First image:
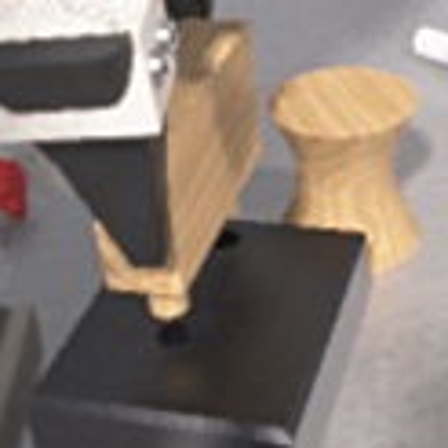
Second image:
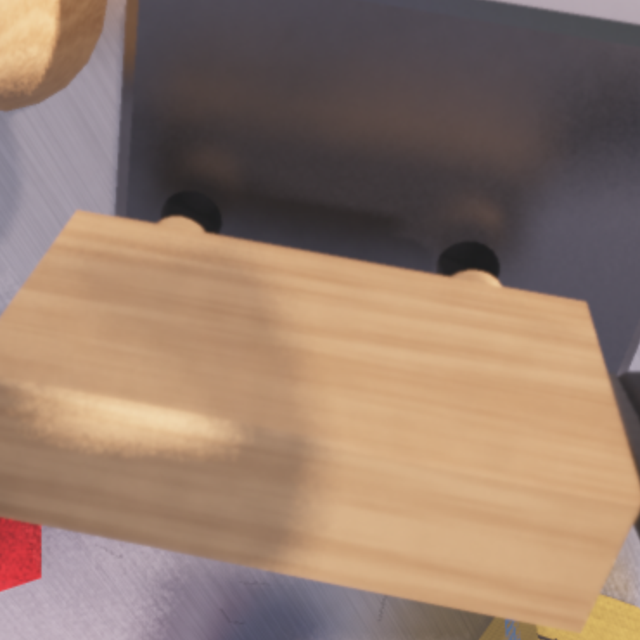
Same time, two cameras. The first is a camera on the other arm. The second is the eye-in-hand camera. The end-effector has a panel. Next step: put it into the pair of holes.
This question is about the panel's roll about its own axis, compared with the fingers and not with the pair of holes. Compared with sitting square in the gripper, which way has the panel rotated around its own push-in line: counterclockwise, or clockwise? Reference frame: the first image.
It has rotated clockwise, by 11 degrees.
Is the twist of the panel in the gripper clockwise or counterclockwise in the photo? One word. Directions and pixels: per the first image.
clockwise
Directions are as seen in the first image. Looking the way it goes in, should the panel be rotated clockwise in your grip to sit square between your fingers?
No
